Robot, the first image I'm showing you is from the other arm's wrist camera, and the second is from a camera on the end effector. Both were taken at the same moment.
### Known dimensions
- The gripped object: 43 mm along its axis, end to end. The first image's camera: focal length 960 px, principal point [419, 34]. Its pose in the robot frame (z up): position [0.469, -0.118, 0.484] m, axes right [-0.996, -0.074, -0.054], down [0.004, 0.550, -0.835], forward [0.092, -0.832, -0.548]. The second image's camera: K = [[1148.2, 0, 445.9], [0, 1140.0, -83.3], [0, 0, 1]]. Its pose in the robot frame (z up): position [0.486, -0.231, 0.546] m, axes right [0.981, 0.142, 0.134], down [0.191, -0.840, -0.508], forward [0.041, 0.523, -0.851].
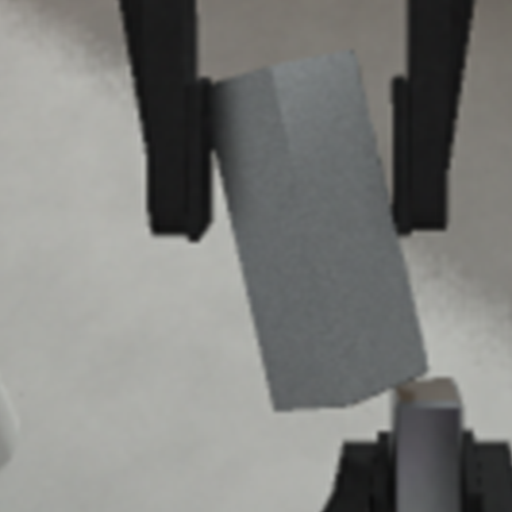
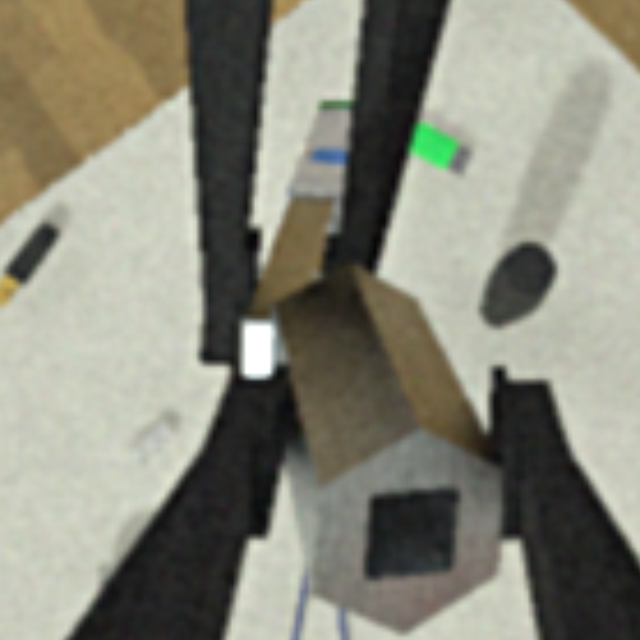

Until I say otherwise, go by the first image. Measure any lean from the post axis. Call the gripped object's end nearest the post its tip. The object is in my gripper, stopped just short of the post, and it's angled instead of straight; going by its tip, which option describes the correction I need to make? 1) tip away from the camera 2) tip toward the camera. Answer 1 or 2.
1
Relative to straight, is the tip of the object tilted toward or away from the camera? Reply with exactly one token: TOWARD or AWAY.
TOWARD
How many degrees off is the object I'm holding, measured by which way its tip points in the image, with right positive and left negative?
13°
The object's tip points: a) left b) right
b
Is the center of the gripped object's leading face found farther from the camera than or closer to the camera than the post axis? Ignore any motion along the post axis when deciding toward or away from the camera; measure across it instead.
closer
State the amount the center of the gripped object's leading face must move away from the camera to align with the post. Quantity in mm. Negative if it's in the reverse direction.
+3.8
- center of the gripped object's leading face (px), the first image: [354, 380]
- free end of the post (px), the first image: [425, 389]
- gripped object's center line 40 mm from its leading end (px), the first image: [286, 90]
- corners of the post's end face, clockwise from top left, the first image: [395, 379], [451, 377], [457, 399], [398, 401]
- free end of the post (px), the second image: [273, 354]
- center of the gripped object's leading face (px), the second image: [342, 339]
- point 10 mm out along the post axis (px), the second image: [265, 383]
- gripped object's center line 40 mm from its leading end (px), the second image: [405, 515]
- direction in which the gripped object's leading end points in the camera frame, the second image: [-0.26, -0.12, 0.96]
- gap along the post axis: 2.9 mm
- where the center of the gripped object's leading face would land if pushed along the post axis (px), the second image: [343, 331]
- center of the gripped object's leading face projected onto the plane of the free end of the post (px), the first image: [354, 401]
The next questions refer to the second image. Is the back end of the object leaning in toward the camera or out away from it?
away
